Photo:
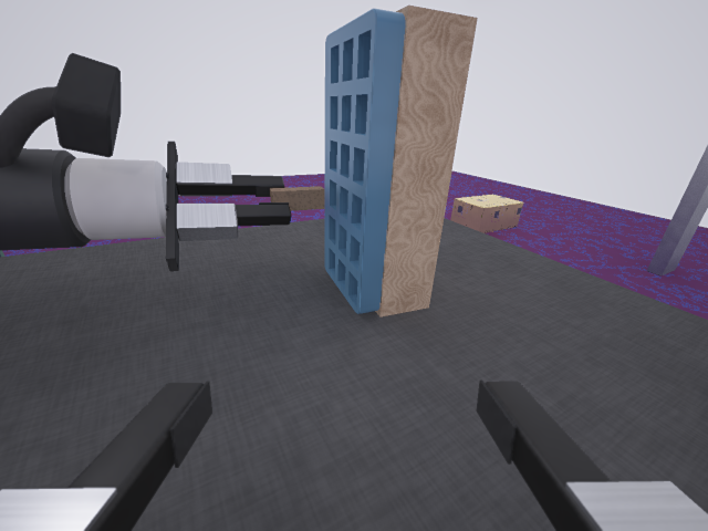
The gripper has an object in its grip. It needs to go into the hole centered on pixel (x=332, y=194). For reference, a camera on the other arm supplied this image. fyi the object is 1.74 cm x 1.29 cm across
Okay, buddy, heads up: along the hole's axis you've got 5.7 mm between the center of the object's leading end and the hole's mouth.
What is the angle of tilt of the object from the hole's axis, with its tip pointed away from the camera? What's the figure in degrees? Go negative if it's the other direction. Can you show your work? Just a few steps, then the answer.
If it were straight, the object would be seen about 74° from end-on
It's seen about 74° from end-on
Its tail end leans 74 - 74 = 0°
Final answer: 0

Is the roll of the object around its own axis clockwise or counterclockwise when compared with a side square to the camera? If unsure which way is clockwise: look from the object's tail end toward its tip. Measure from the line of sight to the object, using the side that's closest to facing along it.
Clockwise

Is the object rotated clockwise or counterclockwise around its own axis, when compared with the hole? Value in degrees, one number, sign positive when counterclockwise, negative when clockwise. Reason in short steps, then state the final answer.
Across its tip, its midline runs from (322, 187) to (322, 206)
Matched to the hole, that would run from (322, 187) to (322, 206)
So it's rolled about 0°
Final answer: 0

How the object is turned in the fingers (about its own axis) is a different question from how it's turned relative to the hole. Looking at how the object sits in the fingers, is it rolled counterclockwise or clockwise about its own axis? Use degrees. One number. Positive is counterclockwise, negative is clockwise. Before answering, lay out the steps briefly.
Across its tip, its midline runs from (322, 187) to (322, 206)
Square in the fingers, that would run from (324, 190) to (321, 204)
So it's rolled about 31° counterclockwise
Final answer: +31

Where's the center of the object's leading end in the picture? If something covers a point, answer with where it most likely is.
(322, 197)

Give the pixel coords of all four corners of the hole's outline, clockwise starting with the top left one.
(329, 179), (336, 183), (336, 210), (329, 205)

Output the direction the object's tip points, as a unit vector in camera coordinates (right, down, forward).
[0.93, -0.13, 0.35]

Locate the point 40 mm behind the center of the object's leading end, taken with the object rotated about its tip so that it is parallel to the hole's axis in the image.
(278, 199)

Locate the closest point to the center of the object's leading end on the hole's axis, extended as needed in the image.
(326, 195)

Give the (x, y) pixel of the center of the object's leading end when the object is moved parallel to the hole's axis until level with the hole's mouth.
(328, 197)
